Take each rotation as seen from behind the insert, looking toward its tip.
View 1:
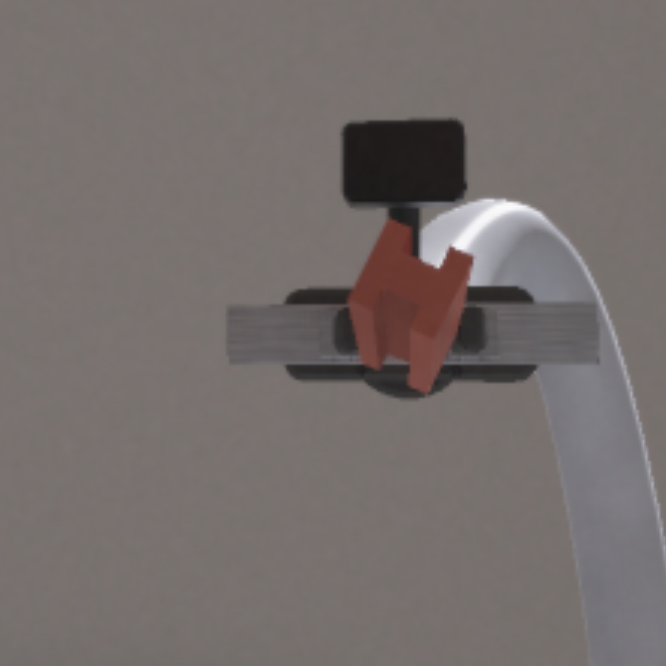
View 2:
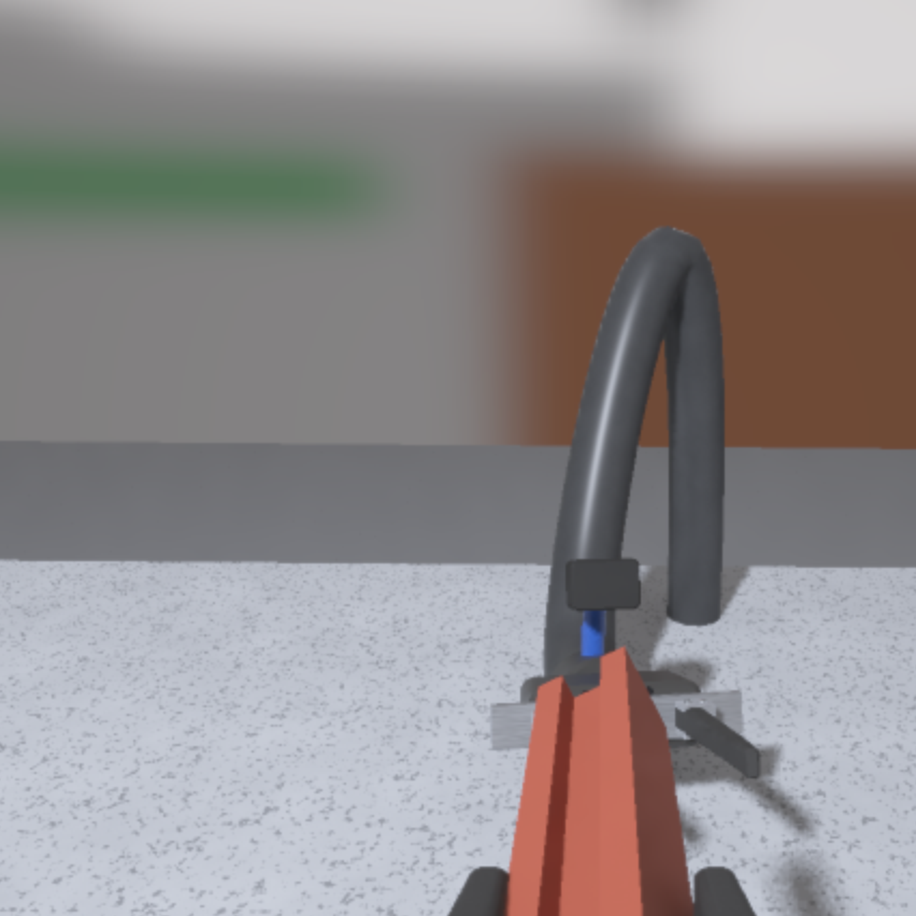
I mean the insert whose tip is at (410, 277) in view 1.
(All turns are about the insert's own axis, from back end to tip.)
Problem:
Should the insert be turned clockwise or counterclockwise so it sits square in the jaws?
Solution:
clockwise
